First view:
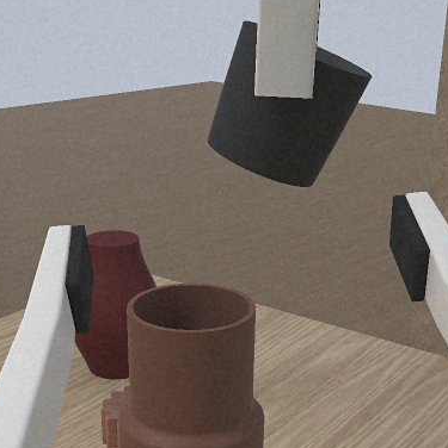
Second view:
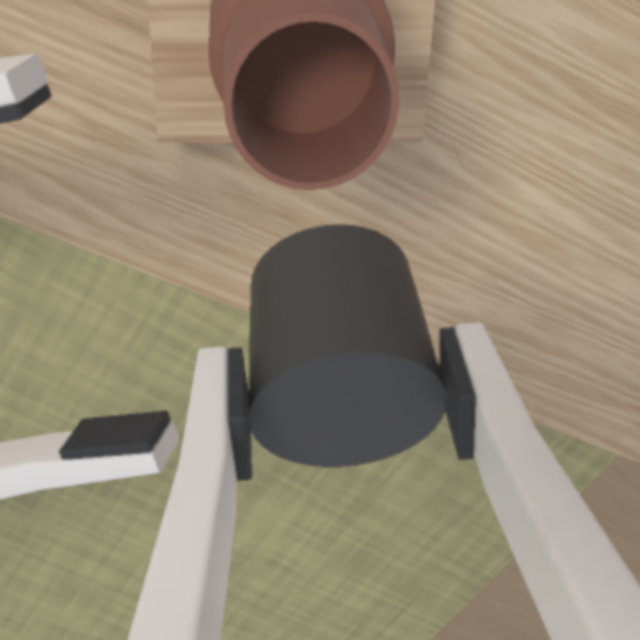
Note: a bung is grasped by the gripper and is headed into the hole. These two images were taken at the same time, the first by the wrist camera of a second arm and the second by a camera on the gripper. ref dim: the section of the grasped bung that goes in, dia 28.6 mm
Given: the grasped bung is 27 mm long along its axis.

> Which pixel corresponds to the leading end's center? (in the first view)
(260, 161)
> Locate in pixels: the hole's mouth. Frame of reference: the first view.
(191, 306)
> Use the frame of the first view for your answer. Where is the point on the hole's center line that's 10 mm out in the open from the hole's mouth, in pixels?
(191, 268)
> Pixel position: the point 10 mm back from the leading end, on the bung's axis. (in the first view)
(277, 120)
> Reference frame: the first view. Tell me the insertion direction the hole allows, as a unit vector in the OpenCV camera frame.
[-0.01, 0.91, 0.41]
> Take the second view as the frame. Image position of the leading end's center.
(330, 282)
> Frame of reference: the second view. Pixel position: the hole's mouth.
(311, 106)
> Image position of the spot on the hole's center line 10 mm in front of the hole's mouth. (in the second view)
(315, 125)
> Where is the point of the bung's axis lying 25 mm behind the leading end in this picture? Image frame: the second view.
(346, 406)
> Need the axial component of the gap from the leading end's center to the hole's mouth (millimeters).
37.2 mm
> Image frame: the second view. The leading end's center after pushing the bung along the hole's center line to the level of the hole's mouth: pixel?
(315, 190)
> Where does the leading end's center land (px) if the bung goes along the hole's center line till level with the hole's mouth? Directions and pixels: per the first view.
(256, 310)
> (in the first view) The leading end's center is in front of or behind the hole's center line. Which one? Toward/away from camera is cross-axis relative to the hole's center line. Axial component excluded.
in front
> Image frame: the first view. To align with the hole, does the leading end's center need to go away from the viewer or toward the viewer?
away
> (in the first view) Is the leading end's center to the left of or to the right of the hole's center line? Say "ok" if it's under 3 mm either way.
right
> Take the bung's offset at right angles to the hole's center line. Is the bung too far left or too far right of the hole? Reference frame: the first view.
right
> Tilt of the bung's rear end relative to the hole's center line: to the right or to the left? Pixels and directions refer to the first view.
right
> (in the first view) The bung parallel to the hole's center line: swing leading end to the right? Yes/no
yes
